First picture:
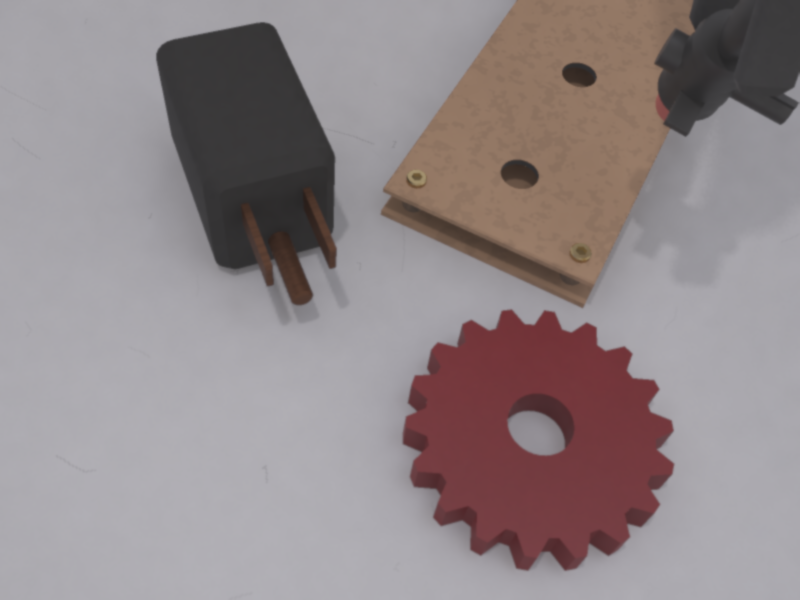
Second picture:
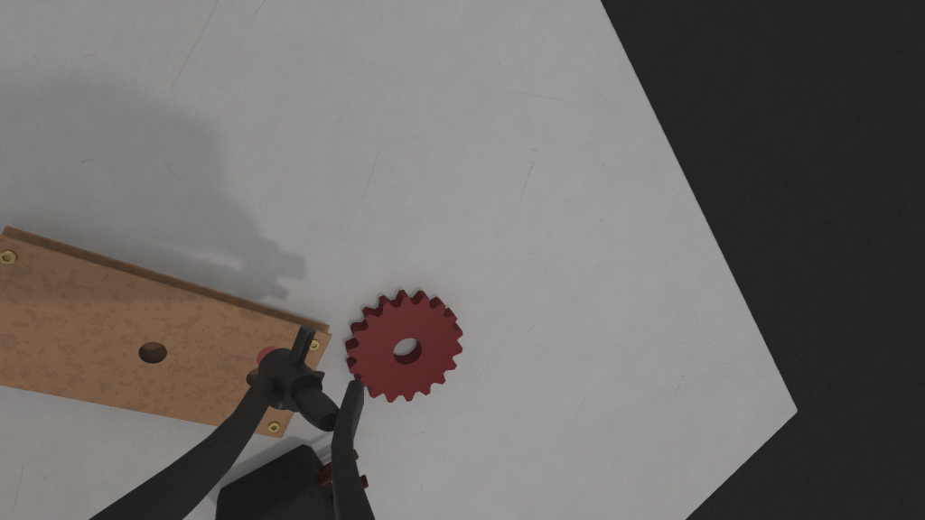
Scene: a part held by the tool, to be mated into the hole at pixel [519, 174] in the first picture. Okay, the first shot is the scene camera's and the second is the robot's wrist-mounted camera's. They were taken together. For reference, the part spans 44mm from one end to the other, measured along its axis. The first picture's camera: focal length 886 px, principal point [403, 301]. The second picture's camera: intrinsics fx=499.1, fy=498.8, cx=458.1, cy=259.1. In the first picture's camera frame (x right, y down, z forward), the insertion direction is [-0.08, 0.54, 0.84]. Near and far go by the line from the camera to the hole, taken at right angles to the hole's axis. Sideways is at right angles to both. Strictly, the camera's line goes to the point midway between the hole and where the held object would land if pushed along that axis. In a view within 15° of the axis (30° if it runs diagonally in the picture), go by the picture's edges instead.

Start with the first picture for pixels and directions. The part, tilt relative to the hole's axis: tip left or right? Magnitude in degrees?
left, 8 degrees

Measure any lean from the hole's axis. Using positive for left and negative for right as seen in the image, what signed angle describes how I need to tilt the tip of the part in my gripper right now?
-8°

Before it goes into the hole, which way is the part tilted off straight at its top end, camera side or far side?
Camera side
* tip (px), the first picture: [673, 107]
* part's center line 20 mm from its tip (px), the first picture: [716, 60]
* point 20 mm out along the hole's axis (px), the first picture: [537, 111]
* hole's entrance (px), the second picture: [258, 378]
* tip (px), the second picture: [268, 356]
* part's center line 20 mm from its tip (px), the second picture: [293, 383]
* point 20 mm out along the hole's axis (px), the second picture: [258, 408]
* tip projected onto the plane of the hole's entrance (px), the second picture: [267, 319]
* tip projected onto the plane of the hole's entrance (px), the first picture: [631, 198]

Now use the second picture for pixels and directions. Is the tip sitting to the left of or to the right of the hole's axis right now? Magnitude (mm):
right, 3.3 mm

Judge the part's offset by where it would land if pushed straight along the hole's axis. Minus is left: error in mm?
3.3 mm
